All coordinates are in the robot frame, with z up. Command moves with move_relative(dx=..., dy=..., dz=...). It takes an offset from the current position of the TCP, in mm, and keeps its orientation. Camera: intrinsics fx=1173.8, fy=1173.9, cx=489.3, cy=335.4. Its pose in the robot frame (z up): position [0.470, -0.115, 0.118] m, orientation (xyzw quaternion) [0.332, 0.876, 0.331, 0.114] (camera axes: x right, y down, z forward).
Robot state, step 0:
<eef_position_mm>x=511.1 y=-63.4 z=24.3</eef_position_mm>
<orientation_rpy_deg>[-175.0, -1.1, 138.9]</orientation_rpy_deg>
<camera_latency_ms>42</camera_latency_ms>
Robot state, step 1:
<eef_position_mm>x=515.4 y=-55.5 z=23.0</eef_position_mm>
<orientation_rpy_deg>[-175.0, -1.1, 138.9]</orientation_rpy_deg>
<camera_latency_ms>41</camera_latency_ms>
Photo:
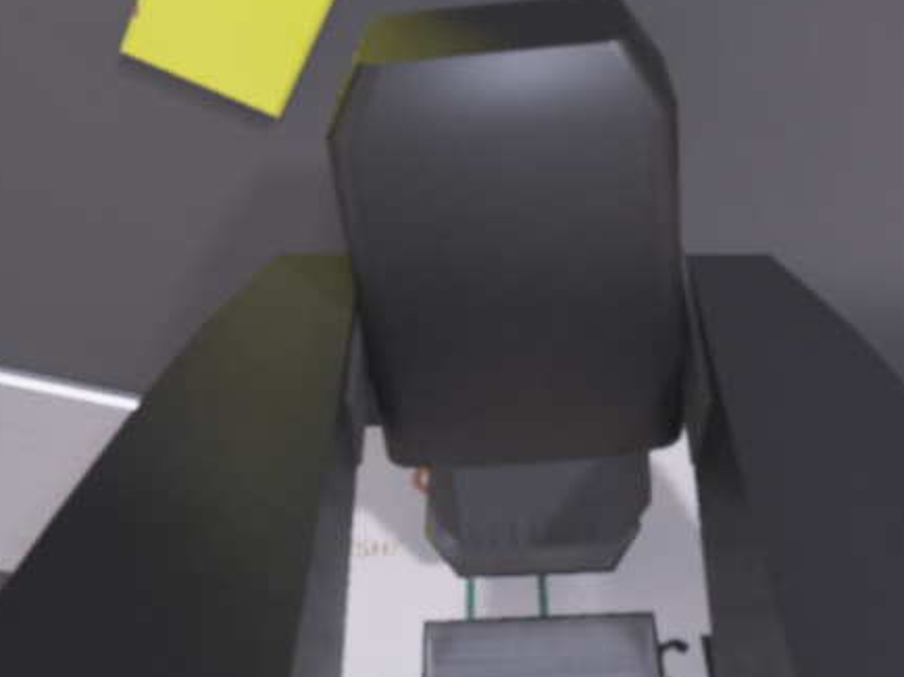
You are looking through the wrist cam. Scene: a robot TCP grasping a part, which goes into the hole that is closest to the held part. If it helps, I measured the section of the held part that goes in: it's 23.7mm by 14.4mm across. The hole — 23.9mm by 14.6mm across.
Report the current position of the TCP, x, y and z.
x=515.4 y=-55.5 z=23.0
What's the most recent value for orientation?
[-175.0, -1.1, 138.9]
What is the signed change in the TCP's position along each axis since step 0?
x=4.3 y=7.9 z=-1.3
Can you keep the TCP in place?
move_relative(dx=0.0, dy=0.0, dz=0.0)
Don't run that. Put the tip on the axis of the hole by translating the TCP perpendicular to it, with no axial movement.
move_relative(dx=0.8, dy=-0.6, dz=-4.3)
